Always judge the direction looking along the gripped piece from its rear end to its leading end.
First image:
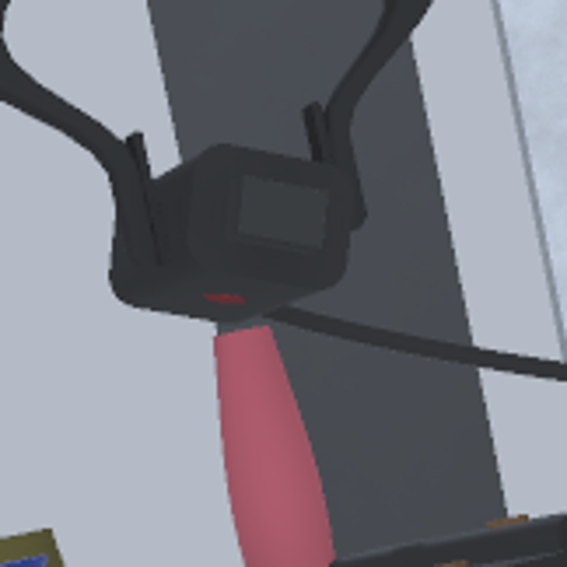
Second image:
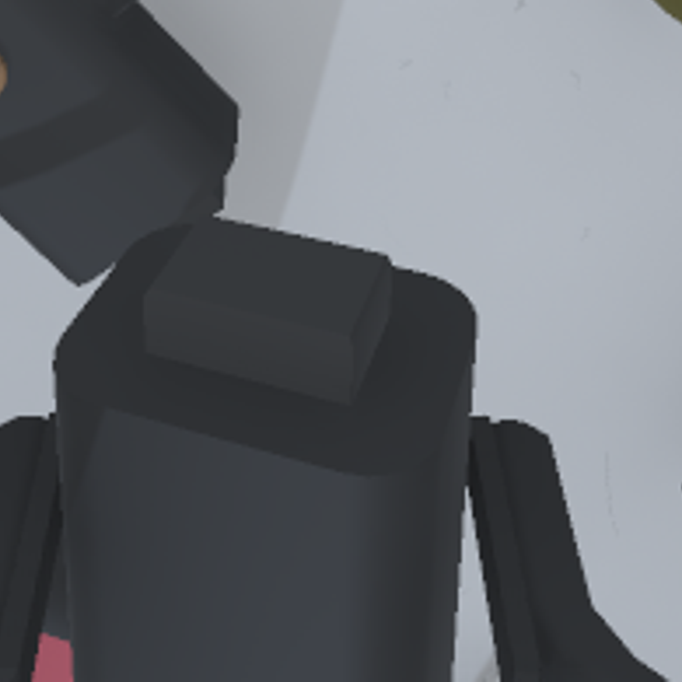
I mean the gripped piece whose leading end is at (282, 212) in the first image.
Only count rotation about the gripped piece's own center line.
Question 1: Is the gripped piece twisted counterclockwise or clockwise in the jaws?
counterclockwise
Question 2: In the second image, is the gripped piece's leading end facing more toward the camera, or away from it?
toward
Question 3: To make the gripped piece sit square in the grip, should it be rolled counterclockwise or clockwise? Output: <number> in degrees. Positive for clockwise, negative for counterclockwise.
20
